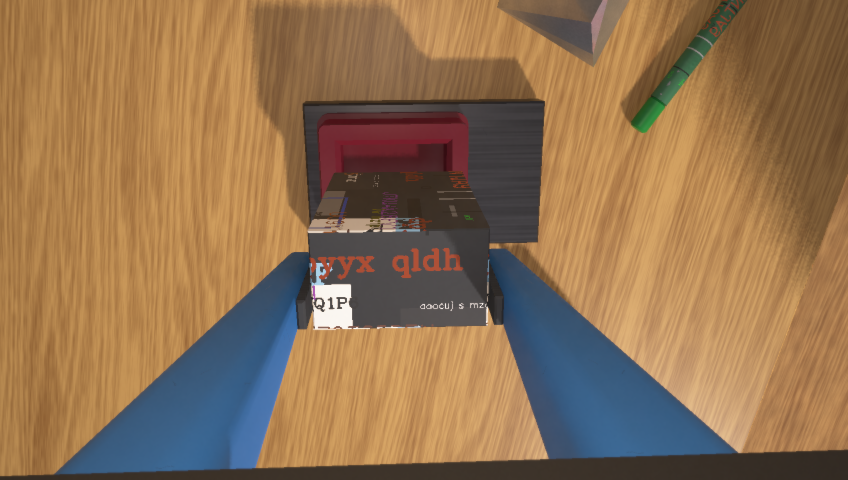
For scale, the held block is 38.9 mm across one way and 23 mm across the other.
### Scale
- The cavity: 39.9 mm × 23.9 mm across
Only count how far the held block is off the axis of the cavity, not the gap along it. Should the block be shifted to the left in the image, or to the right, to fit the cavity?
It should be shifted to the left.

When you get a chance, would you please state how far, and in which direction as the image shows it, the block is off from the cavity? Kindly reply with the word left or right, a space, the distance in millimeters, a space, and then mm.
right 1 mm

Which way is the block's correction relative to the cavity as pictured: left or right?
Left

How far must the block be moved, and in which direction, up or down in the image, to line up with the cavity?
1 mm up
